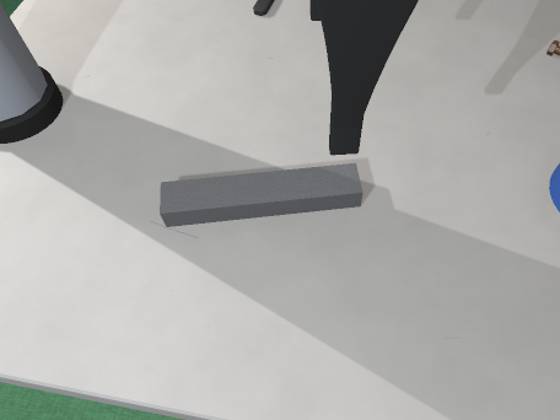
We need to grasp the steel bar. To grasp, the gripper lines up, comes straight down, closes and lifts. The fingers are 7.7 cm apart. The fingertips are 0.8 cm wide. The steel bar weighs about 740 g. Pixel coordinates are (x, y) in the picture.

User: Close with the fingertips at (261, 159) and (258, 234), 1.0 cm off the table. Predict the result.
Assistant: It's held firmly, and lifts cleanly.
